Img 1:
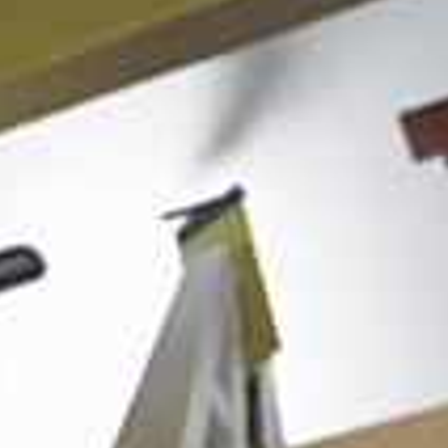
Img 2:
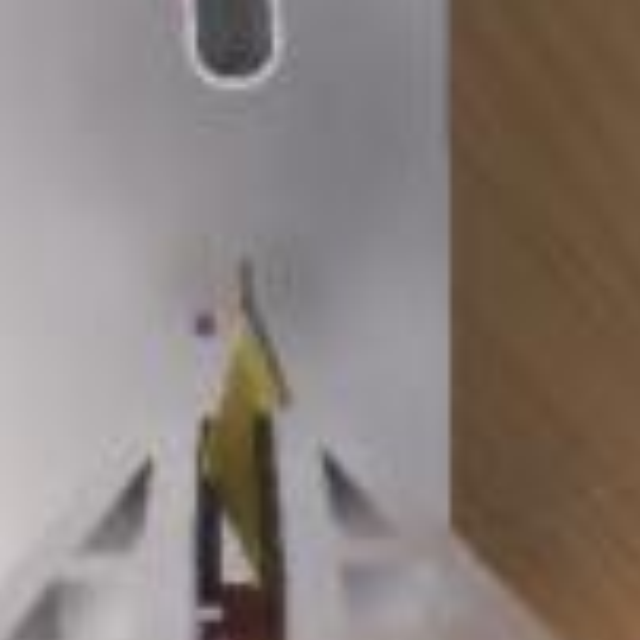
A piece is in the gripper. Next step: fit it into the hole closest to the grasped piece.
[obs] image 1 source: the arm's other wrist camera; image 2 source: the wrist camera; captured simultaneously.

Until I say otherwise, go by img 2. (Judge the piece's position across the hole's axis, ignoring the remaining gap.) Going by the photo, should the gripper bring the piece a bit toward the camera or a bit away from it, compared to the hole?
A bit toward the camera, 1.2 mm.
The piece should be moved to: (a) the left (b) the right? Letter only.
a
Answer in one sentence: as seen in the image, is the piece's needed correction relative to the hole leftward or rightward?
Its needed correction is leftward.
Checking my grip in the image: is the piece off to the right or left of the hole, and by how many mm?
Right, 1.6 mm
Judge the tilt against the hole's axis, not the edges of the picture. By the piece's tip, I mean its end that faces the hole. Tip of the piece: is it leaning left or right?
Right.
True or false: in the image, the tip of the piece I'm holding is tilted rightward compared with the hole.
True
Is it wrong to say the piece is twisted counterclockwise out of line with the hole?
No
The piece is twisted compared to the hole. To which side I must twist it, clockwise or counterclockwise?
Clockwise
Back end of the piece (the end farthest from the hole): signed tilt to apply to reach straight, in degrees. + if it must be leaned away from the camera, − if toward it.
-7°
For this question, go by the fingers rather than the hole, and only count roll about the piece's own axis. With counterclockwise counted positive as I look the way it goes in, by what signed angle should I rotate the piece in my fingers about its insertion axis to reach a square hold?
-18°
